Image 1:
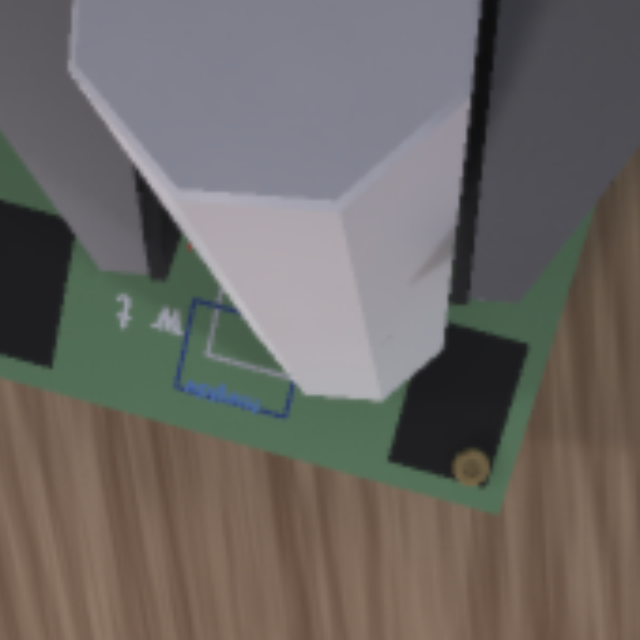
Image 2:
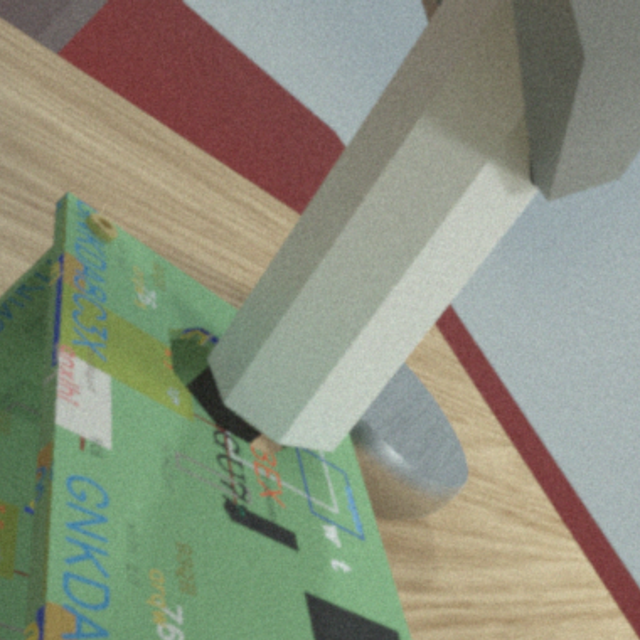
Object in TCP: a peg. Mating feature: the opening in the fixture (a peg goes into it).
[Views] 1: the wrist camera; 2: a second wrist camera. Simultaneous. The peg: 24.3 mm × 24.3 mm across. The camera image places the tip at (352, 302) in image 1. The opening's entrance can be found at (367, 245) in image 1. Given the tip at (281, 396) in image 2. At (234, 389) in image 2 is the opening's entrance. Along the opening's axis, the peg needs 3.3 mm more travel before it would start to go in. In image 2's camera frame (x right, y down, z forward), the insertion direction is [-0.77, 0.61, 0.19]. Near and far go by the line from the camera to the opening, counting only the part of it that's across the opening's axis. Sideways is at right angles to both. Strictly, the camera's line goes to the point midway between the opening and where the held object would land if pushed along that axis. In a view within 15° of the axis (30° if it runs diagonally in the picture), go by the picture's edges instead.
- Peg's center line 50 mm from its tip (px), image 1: (327, 202)
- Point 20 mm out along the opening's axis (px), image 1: (353, 253)
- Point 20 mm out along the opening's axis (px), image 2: (325, 309)
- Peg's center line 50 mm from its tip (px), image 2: (458, 151)
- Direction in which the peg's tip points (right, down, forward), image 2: [-0.61, 0.69, 0.39]
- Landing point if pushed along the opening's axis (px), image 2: (267, 408)
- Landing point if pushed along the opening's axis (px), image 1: (354, 300)
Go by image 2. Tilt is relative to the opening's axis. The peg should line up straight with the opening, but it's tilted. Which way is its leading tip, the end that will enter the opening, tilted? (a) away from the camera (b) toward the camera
a
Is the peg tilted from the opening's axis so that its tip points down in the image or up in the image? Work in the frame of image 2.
Down
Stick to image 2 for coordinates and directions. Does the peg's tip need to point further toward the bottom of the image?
No
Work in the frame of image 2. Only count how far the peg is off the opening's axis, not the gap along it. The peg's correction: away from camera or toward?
Toward the camera.
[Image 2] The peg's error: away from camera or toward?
Away from the camera.
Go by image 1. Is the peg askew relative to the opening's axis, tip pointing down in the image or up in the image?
Down
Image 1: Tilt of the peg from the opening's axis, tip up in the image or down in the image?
Down
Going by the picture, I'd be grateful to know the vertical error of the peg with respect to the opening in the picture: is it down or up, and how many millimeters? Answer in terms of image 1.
Down, 7 mm
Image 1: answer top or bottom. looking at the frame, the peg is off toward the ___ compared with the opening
bottom
